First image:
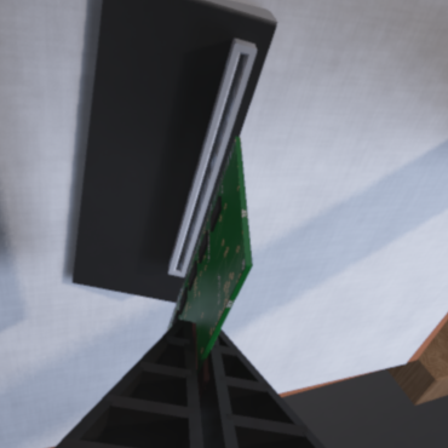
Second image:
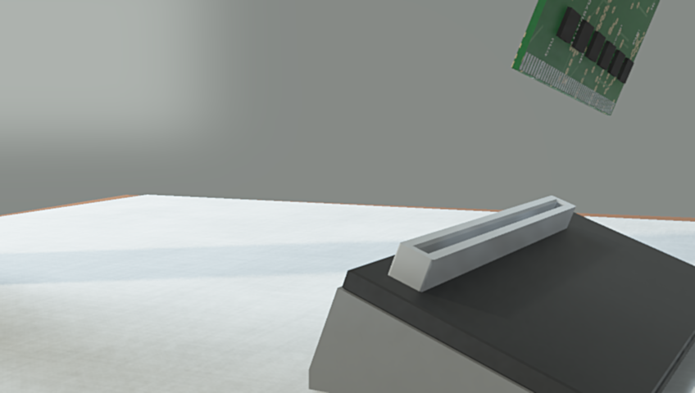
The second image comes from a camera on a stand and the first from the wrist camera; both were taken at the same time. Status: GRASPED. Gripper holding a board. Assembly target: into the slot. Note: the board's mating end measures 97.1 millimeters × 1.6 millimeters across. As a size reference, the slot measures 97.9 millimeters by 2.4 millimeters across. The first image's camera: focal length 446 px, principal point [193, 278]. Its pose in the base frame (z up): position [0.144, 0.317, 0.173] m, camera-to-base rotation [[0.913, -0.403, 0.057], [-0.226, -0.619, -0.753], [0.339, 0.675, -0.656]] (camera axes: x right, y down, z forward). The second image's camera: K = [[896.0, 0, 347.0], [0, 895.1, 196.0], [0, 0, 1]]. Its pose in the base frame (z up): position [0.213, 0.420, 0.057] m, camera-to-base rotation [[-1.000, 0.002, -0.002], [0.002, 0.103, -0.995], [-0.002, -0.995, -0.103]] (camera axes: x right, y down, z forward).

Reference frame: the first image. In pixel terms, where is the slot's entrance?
[205, 181]

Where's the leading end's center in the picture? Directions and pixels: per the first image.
[196, 253]

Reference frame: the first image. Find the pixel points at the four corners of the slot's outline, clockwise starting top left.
[238, 59], [245, 61], [180, 269], [176, 267]

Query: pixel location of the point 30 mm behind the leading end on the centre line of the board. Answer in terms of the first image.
[194, 317]

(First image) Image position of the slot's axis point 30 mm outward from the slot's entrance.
[205, 222]

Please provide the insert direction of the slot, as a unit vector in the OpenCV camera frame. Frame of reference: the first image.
[0.01, -0.65, 0.76]

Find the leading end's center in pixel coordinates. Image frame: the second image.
[570, 96]

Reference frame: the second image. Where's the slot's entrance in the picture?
[505, 220]

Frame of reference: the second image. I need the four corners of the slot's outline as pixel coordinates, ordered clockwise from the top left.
[420, 245], [555, 200], [563, 203], [430, 250]

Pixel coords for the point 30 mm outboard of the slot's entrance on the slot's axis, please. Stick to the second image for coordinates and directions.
[550, 105]

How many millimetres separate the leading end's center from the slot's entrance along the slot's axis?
32.4 mm

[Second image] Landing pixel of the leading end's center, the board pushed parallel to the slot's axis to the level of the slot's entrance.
[522, 215]

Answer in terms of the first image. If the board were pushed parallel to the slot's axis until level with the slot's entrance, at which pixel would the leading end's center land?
[196, 206]

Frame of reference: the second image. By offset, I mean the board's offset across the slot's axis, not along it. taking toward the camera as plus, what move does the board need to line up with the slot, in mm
+12.0 mm

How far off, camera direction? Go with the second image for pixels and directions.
12.0 mm too far from the camera.

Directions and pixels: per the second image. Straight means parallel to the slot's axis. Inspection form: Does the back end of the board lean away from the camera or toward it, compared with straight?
The back end leans 6° away from the camera.

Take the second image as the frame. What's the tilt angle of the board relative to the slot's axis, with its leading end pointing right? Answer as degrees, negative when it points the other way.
-1

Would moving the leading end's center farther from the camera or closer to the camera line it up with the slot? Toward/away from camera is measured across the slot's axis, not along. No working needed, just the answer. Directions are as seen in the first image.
Closer

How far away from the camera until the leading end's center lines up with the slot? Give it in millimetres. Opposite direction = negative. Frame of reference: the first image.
-11.9
